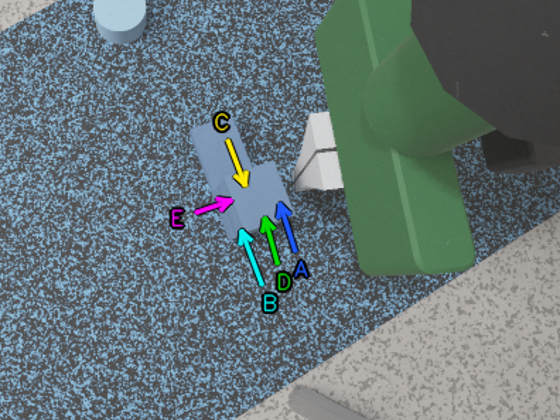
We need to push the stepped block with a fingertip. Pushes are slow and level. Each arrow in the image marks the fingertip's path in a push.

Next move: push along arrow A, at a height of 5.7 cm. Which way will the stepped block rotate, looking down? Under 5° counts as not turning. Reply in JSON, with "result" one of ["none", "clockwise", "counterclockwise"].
{"result": "counterclockwise"}
